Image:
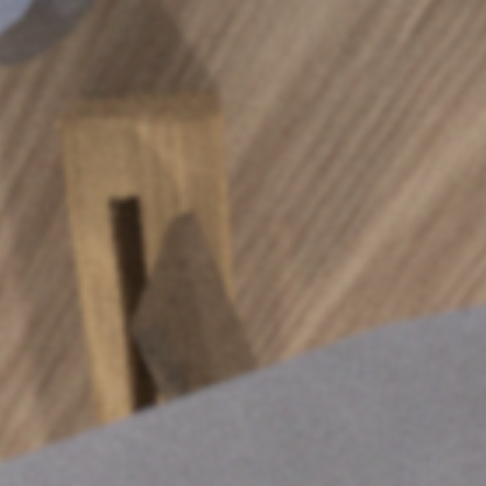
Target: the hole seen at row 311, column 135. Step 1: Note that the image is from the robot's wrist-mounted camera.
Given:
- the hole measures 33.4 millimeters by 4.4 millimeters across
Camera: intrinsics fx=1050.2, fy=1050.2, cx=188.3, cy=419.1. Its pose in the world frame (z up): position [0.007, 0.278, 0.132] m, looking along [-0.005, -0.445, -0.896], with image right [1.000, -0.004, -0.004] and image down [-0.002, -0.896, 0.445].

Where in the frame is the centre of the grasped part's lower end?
[226, 317]

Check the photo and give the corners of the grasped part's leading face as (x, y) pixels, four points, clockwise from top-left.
[171, 217], [194, 209], [276, 409], [254, 416]

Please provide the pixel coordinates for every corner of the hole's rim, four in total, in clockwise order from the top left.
[108, 198], [139, 195], [160, 413], [132, 415]

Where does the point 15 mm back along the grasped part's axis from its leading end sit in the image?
[217, 365]

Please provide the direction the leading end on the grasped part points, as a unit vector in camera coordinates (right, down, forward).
[0.11, -0.49, 0.86]

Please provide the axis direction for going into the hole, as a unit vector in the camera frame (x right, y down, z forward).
[0.00, -0.44, 0.90]

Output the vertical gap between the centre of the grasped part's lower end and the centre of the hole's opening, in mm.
3 mm

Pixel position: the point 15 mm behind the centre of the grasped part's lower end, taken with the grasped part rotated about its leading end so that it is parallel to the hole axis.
[229, 359]

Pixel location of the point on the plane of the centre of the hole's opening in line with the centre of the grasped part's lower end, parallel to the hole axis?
[225, 309]

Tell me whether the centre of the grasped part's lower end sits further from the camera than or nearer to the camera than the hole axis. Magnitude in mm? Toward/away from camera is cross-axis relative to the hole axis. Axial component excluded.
Nearer, 1 mm

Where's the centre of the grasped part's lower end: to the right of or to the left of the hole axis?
Right

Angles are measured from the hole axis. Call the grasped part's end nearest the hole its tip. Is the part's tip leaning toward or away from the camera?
It's leaning toward the camera.

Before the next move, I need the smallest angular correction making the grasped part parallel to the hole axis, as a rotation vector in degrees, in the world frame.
[-3, 6, 0]

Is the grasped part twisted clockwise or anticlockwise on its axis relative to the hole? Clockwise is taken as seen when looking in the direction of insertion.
Anticlockwise

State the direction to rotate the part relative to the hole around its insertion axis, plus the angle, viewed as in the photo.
clockwise, 18°

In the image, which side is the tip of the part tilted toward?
Right

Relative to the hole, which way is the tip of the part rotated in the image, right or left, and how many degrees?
Right, 6 degrees

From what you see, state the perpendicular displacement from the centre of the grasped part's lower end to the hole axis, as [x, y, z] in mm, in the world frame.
[-12.9, -0.2, 0.0]

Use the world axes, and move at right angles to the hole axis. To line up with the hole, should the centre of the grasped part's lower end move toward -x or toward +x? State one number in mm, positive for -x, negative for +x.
13

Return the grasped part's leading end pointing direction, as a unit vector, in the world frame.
[0.10, 0.06, -0.99]
